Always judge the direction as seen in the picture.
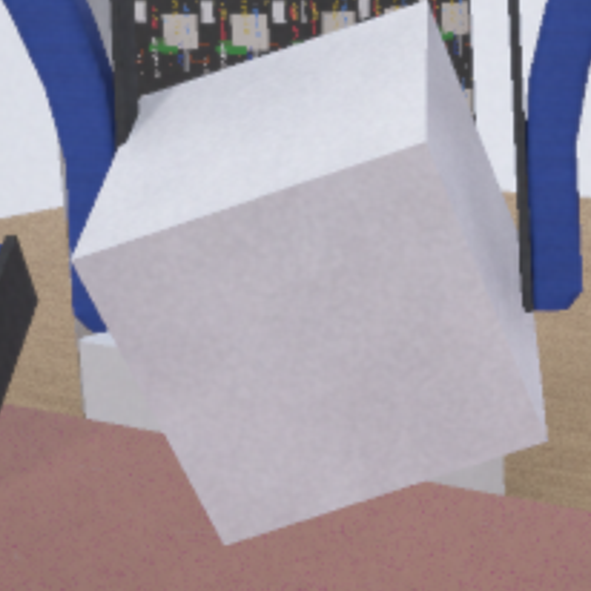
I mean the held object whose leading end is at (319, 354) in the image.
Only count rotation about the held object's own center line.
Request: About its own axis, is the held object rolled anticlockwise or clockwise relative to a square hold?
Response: anticlockwise
